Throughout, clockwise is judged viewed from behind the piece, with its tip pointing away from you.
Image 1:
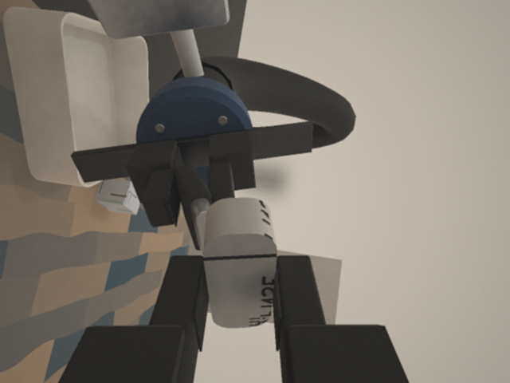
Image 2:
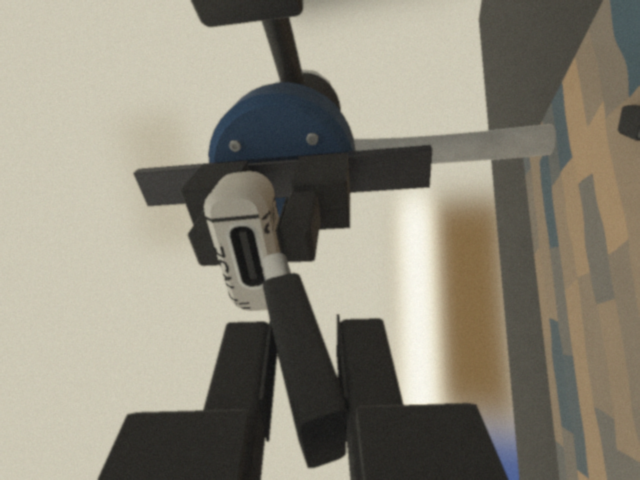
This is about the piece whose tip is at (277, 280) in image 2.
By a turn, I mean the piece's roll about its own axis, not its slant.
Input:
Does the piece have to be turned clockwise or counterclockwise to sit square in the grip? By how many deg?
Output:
Clockwise, 2 deg

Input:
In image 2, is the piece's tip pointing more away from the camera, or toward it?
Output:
Away
